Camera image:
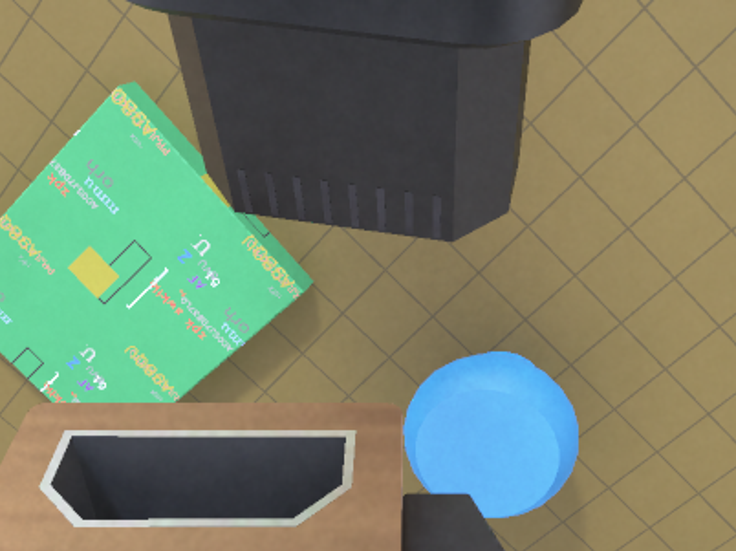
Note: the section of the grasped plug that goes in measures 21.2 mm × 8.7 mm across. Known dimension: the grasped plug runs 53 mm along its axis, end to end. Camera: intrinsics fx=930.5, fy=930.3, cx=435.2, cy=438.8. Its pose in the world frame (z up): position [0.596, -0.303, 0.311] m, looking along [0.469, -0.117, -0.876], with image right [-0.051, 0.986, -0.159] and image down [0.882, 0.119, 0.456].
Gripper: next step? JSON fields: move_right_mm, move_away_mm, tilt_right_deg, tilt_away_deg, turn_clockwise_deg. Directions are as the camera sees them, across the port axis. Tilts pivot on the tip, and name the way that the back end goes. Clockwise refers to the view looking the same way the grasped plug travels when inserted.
{"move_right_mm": -13.6, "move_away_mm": -5.1, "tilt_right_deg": 4, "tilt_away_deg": 16, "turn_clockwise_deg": -12}

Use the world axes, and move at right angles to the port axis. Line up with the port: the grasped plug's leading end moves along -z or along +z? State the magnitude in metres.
+z, 0.0094 m

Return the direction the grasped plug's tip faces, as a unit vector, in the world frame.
[0.88, -0.04, -0.47]

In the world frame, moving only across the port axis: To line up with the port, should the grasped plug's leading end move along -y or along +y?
-y

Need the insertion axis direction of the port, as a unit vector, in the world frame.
[0.98, 0.00, -0.21]
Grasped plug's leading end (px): [357, 186]
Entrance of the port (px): [199, 476]
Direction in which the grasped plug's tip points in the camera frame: [-0.01, 0.56, 0.83]
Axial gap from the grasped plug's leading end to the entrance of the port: 0.0203 m
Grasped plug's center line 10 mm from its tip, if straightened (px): [352, 34]
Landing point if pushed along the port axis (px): [366, 416]
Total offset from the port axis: 0.0145 m
